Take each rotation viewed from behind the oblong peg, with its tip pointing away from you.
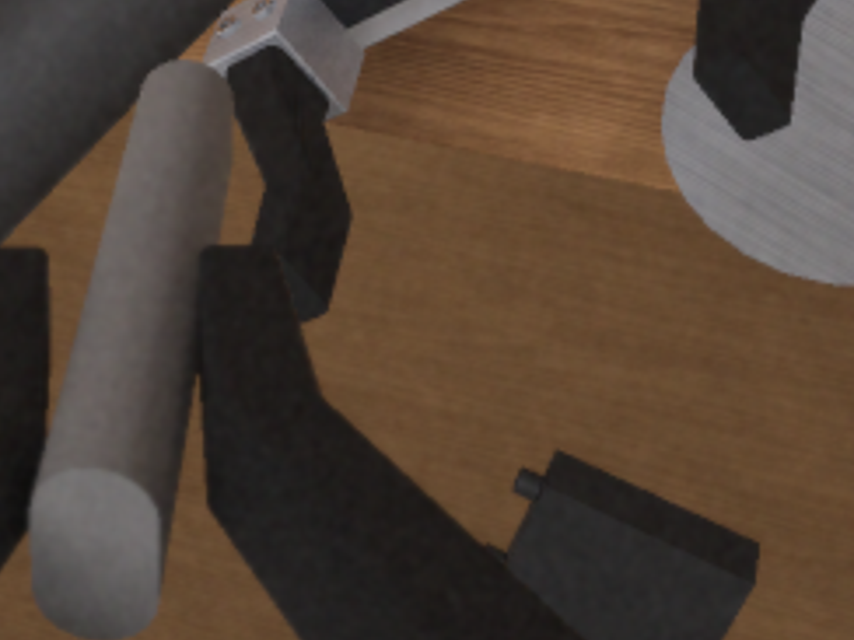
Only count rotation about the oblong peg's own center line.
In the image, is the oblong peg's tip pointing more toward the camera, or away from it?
away
